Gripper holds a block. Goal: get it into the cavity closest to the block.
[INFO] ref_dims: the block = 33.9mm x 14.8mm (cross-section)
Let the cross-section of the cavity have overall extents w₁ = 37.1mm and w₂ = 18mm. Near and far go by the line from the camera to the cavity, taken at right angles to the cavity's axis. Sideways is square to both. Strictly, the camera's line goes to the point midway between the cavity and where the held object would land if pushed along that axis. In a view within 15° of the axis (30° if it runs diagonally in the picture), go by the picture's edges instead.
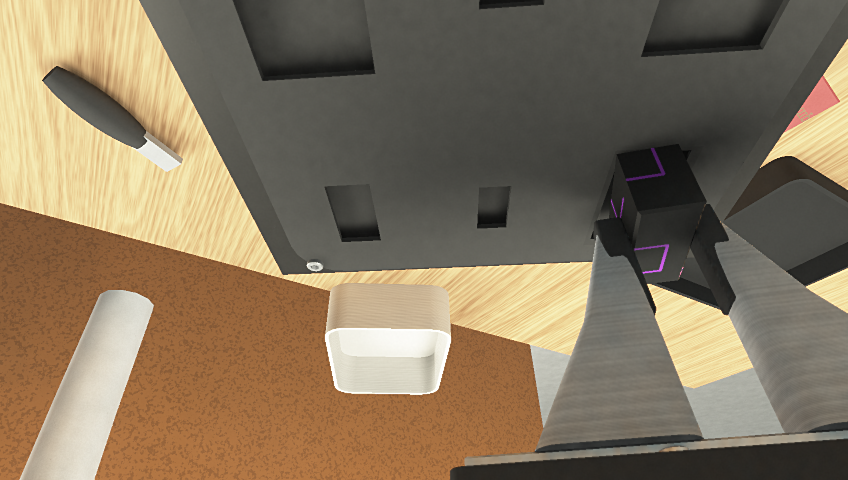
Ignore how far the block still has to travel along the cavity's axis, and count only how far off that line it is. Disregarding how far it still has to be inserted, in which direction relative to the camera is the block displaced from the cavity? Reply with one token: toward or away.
toward
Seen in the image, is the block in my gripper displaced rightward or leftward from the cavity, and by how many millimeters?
Rightward, 1 mm
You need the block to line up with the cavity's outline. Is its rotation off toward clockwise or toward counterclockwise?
It's off toward counterclockwise.
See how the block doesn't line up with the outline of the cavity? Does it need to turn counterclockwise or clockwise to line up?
clockwise
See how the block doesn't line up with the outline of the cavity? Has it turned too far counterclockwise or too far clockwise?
counterclockwise
